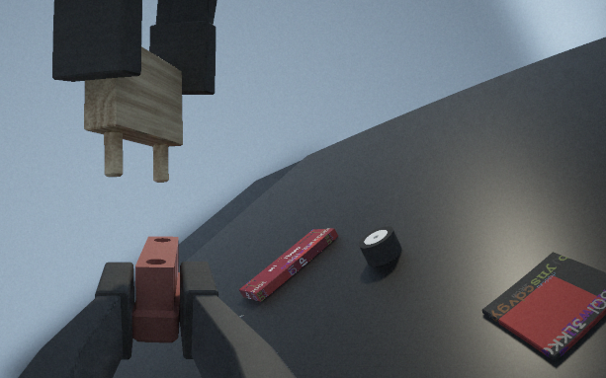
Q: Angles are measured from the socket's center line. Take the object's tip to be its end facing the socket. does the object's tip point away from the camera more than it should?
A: no
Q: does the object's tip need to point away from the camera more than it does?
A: yes
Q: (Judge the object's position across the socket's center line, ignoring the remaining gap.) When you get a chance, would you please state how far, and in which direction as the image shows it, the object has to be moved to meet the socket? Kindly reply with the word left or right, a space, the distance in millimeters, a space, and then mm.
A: right 6.0 mm
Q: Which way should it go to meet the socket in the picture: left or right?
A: Right
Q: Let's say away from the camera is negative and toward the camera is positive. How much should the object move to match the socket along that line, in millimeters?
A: -9.2 mm
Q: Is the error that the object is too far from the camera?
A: No
